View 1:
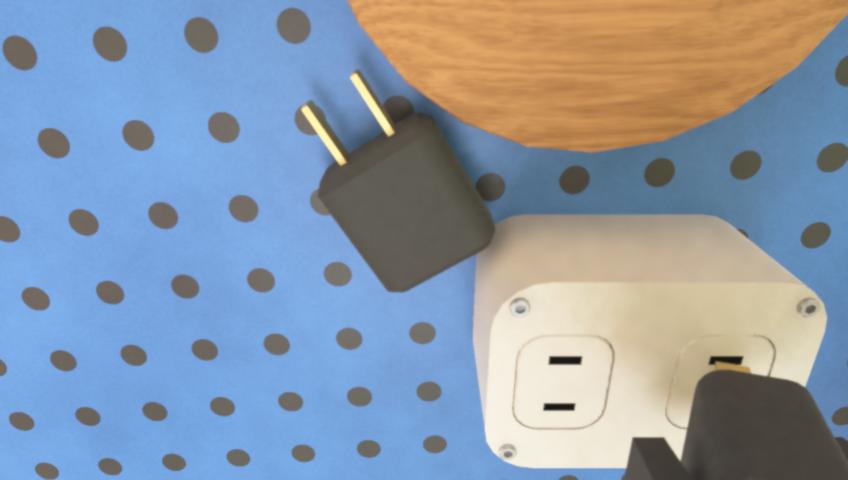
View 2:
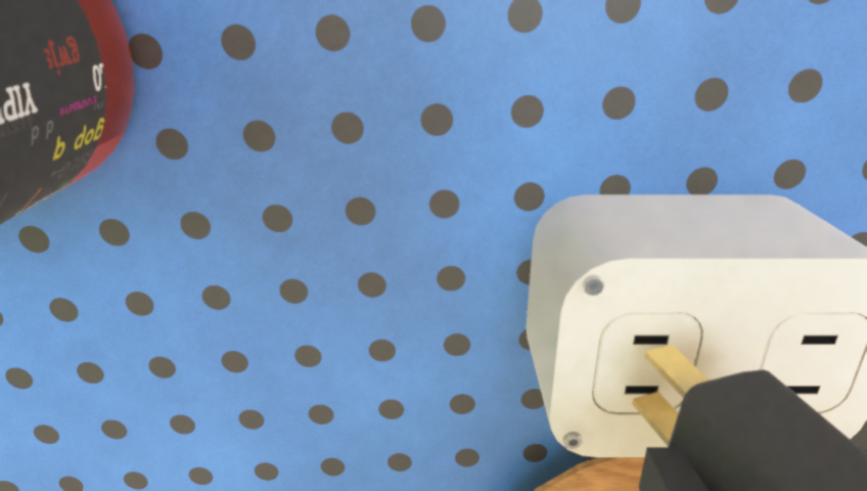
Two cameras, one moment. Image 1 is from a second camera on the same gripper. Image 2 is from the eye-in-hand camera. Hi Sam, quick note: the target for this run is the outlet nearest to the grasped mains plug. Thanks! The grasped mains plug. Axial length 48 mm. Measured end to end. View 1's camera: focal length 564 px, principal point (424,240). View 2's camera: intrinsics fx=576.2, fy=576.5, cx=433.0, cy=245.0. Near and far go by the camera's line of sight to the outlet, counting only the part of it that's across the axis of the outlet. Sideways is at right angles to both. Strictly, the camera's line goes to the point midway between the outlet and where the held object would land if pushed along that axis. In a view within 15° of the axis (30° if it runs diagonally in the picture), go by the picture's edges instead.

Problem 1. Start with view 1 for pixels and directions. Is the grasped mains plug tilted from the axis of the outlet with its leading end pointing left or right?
right

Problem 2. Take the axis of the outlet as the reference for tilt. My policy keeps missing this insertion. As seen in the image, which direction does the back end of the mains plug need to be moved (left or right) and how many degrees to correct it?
Right, 10.7 degrees

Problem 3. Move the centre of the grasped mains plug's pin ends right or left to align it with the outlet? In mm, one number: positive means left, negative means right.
0

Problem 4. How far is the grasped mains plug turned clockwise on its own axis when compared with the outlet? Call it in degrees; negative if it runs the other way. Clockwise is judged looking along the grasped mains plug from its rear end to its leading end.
0.0

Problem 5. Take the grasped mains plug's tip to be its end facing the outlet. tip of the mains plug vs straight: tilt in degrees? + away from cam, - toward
+16.0°

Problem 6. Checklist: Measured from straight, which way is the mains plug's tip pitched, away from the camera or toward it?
The tip is pitched 16.0° away from the camera.

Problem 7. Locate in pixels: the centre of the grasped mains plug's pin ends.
(725,392)

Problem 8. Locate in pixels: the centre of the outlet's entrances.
(719,384)

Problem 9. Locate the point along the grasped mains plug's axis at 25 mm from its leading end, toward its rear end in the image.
(749,472)

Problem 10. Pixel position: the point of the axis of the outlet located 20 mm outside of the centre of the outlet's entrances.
(770,454)

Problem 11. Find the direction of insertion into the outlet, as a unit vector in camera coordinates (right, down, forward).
[0.00, -0.42, 0.91]

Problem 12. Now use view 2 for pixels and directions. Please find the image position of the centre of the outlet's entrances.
(646,365)

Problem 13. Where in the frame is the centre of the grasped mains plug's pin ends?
(650,373)

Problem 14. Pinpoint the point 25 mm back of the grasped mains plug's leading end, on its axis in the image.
(743,472)

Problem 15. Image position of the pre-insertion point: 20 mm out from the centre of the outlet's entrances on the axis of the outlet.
(684,434)

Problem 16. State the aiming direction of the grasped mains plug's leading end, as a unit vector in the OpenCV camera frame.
[-0.31, -0.48, 0.82]

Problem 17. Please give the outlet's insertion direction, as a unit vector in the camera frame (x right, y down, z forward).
[0.00, -0.42, 0.91]

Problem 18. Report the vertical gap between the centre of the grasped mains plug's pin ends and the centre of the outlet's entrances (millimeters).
3 mm

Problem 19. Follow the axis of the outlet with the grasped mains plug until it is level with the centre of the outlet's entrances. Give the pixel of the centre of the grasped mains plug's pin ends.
(646,365)

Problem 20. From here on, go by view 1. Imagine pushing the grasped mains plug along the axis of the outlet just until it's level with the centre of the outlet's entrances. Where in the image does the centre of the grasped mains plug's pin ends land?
(719,384)

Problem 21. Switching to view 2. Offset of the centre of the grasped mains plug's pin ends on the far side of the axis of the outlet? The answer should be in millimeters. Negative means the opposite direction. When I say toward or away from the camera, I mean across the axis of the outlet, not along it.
0

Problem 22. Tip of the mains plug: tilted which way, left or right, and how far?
12.7° to the left

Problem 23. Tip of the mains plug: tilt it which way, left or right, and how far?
12.7° to the right
